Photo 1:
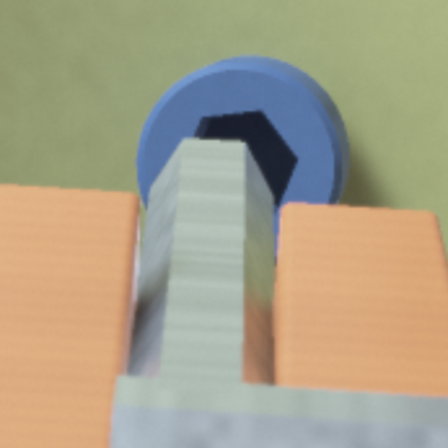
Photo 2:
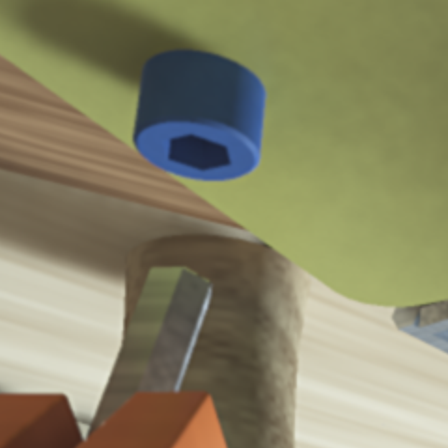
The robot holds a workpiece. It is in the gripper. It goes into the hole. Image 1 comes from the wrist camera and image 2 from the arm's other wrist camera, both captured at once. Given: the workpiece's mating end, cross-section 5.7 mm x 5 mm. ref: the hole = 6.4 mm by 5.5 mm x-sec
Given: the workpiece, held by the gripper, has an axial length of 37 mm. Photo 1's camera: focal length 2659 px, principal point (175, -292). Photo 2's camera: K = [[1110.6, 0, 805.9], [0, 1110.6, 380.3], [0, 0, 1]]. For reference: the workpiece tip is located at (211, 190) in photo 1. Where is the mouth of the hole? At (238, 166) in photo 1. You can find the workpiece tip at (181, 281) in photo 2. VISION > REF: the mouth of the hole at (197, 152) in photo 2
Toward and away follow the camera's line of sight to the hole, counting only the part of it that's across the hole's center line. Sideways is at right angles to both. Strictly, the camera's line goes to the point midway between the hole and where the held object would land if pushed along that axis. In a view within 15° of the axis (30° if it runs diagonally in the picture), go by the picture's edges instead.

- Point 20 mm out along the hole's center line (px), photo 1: (196, 203)
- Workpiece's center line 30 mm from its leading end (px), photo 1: (198, 418)
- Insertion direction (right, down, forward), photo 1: [0.12, 0.09, 0.99]
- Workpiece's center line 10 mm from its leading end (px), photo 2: (148, 373)
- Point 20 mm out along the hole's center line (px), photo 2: (174, 342)
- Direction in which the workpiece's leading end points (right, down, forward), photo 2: [0.00, -0.85, 0.52]
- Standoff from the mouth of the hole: 0.014 m
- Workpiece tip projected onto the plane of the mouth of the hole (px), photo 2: (197, 153)
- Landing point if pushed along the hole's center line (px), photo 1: (238, 166)

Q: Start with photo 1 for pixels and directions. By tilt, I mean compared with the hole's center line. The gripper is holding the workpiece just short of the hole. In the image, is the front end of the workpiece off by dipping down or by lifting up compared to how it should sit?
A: up

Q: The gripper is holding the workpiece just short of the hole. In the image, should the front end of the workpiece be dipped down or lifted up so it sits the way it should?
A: down

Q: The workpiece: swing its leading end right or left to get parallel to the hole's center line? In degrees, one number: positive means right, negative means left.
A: 5

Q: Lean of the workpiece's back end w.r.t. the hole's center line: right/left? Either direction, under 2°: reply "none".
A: Right

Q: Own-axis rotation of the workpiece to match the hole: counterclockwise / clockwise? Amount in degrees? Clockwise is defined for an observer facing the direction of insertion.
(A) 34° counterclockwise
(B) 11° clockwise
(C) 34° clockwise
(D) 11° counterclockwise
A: D

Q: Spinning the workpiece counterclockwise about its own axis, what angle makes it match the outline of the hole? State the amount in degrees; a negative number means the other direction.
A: 11
